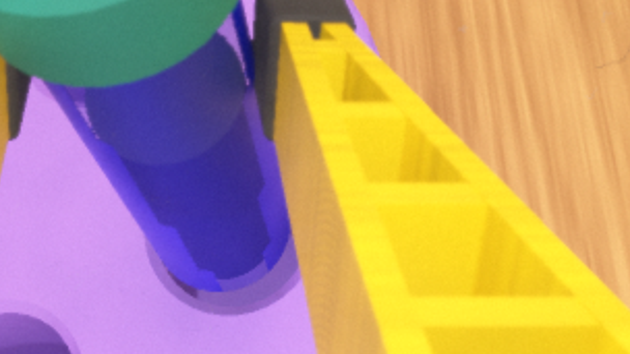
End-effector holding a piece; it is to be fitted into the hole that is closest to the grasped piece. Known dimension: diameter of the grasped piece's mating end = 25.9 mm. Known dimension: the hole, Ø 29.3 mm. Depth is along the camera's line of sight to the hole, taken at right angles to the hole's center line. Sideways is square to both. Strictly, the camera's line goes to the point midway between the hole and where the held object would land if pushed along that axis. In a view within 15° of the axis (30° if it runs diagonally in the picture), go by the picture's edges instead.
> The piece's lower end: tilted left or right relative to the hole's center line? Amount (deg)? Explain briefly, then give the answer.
Lower end at [221, 222]
50 mm back along its center line: [175, 115]
If it were straight, that would be at [168, 114]
The difference has a component of 6.1 px right
At about 7.0 px/mm, that's 6.1 / 7.0 = 0.9 mm
Its upper end leans asin(0.9 / 50) = 1° that way, so its lower end points left
Answer: 1 degree left
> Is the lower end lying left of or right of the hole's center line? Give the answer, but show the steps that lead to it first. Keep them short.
Lower end at [221, 222], hole at [229, 225]
Gap along the axis ≈ 3.8 mm
Pushed straight in, it lands at [224, 228]
Its miss has a component of 6.6 px left
Scale that way ≈ 5.3 px/mm
Offset = 6.6 / 5.3 = 1.2 mm
Answer: Left
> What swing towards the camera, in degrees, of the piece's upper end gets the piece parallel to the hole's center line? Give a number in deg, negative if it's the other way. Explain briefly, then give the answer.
If it were straight, the piece would be seen about 20° from end-on
It's seen about 19° from end-on
Its upper end leans 20 - 19 = 1° towards the camera, so its lower end points away from the camera
Answer: -1
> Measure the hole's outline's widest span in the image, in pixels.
155
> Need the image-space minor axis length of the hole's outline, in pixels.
149
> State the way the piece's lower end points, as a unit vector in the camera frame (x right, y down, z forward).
[0.17, 0.51, 0.84]
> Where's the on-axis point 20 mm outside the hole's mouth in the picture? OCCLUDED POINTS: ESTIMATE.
[213, 189]
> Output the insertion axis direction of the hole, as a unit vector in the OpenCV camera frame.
[0.19, 0.51, 0.84]
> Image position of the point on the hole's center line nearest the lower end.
[227, 218]
